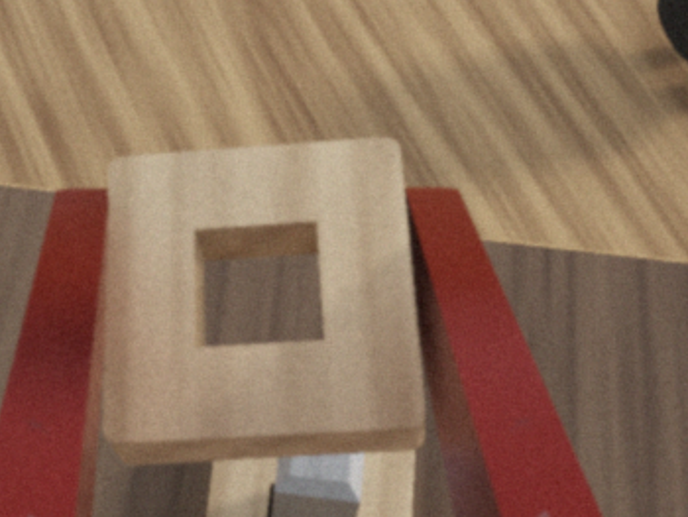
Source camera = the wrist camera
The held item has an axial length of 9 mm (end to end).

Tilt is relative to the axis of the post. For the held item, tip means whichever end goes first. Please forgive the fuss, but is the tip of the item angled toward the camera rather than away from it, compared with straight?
No
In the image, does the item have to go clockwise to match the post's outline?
Yes.
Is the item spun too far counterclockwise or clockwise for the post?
Counterclockwise
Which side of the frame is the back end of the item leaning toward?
Left
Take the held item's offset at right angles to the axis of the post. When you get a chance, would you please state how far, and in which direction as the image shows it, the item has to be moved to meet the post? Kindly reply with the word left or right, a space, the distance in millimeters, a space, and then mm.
right 9 mm
